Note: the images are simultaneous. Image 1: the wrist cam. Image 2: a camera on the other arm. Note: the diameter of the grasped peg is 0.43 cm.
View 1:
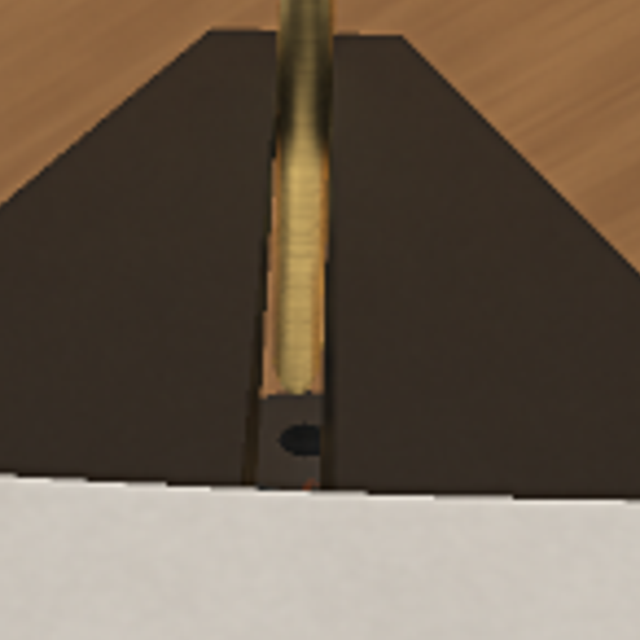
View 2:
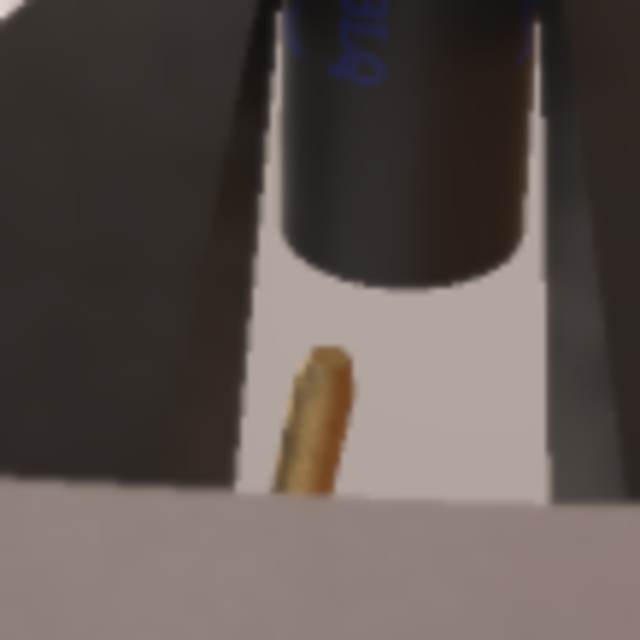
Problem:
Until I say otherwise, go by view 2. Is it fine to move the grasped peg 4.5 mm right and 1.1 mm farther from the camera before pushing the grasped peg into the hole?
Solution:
No. Swing the grasped peg's tail end 9° right, pivoting on its tip. Then make that move, and slide it straight in.
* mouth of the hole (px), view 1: [305, 440]
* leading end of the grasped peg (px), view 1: [296, 383]
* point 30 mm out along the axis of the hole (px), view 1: [316, 172]
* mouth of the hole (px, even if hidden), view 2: [402, 223]
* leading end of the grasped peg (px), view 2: [331, 356]
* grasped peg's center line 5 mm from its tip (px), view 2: [318, 414]
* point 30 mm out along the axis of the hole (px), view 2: [389, 573]
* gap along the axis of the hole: 10.1 mm
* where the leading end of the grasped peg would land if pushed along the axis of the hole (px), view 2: [333, 229]
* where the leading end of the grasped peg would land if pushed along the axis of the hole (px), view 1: [293, 468]
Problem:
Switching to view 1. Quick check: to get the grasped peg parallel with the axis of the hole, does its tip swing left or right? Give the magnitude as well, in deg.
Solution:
0°
